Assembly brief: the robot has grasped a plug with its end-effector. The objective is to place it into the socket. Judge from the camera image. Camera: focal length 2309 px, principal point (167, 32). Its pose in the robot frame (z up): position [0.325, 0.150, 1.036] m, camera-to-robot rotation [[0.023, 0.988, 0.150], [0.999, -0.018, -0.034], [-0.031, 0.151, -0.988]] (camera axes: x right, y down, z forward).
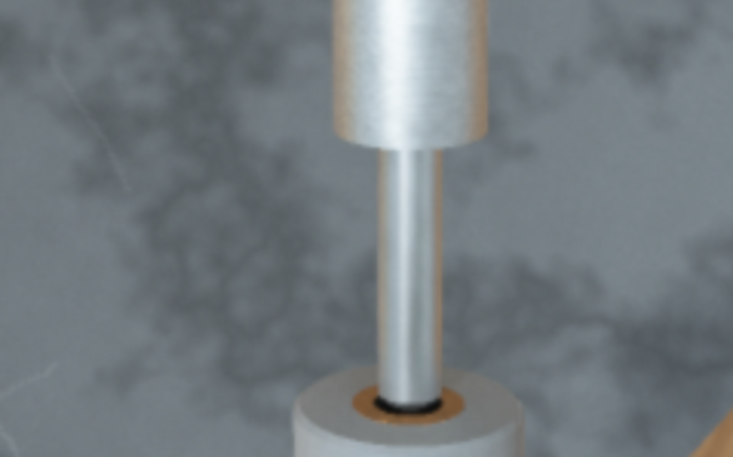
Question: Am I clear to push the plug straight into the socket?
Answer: Yes. It's lined up and straight, so guide it straight in.

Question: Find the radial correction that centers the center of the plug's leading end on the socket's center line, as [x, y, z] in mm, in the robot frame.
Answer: [0.0, -0.1, 0.0]

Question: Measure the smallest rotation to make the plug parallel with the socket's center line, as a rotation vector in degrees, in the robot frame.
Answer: [0, 0, 0]
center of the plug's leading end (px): (409, 400)
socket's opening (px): (408, 403)
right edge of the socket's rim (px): (443, 403)
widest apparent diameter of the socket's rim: 71 px
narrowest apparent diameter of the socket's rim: 27 px
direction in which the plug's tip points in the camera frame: [0.02, 0.97, 0.22]
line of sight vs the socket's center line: 68°
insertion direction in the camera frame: [0.03, 0.97, 0.22]

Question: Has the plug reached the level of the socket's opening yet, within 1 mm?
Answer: yes
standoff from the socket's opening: 0.02 cm
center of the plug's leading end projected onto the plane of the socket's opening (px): (409, 403)
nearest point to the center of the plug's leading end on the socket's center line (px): (408, 401)
